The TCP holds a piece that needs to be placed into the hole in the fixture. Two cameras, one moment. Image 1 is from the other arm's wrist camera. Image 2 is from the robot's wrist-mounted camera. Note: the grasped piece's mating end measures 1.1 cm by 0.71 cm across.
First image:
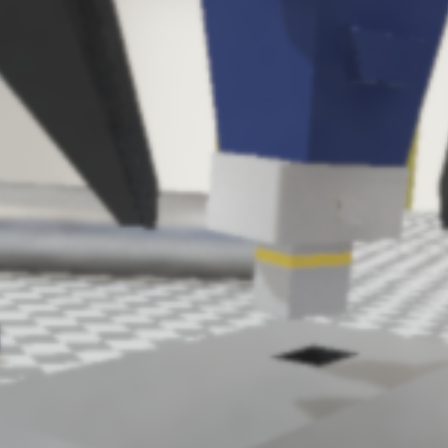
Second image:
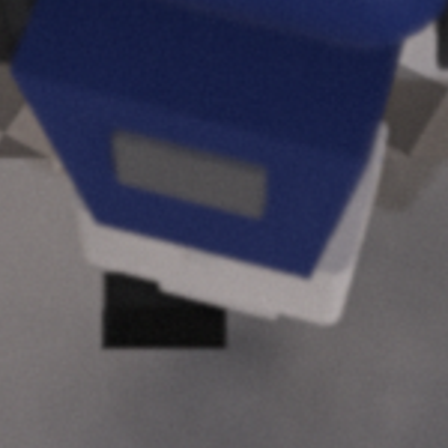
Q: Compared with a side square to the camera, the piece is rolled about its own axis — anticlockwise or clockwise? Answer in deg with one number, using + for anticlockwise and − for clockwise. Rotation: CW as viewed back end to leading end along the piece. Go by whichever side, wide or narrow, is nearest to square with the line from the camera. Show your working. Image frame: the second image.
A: Across its leading end, its midline runs from (174, 259) to (282, 288)
Square to the camera, that would run from (172, 272) to (284, 275)
So it's rolled about 15° clockwise
Answer: -15

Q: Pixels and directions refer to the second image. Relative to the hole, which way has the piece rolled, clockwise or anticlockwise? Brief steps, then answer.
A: Across its leading end, its midline runs from (174, 259) to (282, 288)
Matched to the hole, that would run from (172, 273) to (284, 274)
So it's rolled about 16° clockwise
Answer: Clockwise

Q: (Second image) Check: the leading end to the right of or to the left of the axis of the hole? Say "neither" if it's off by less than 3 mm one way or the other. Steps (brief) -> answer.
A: Leading end at (228, 273), hole at (164, 310)
Gap along the axis ≈ 7.1 mm
Pushed straight in, it lands at (228, 305)
Its miss has a component of 64.1 px to the right
Scale that way ≈ 10.3 px/mm
Offset = 64.1 / 10.3 = 6.2 mm
Answer: Right

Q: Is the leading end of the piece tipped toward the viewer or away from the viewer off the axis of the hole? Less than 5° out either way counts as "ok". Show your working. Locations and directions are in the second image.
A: Leading end at (228, 273)
30 mm back along its center line: (233, 94)
If it were straight, that would be at (227, 104)
The difference has a component of 9.8 px away from the viewer
At about 11.62 px/mm, that's 9.8 / 11.62 = 0.8 mm
Its back end leans asin(0.8 / 30) = 2° that way, so its leading end points toward the viewer
Answer: ok
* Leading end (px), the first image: (299, 312)
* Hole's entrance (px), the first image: (316, 355)
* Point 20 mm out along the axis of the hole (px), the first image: (325, 214)
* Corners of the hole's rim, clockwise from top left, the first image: (273, 357), (314, 345), (356, 353), (318, 366)
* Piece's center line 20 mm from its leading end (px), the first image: (312, 160)
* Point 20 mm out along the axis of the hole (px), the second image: (155, 215)
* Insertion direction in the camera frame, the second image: [0.00, 0.35, 0.94]
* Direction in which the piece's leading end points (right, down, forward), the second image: [-0.02, 0.38, 0.92]
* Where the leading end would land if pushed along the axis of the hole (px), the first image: (296, 363)

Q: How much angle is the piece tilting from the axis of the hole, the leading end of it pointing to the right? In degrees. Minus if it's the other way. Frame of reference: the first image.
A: -1

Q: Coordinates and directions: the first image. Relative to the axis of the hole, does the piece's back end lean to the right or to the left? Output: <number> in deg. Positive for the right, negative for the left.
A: 1

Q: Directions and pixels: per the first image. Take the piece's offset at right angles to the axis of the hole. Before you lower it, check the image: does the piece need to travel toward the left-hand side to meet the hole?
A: No

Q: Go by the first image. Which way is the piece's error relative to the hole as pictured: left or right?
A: Left
